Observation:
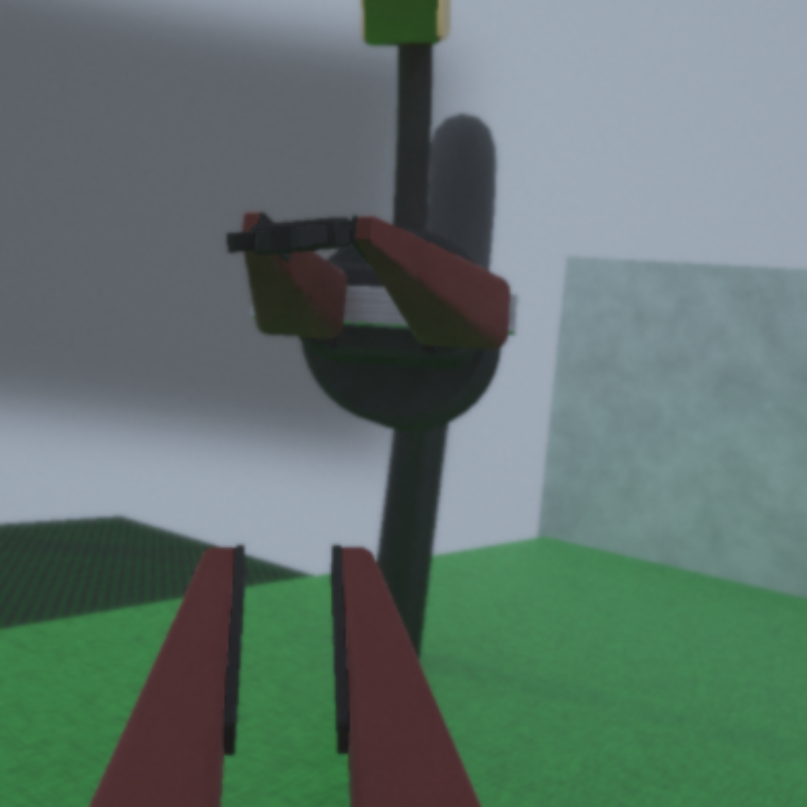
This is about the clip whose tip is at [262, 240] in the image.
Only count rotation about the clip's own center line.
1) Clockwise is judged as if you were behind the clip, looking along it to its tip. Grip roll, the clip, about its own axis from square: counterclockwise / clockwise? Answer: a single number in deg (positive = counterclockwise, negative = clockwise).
-7
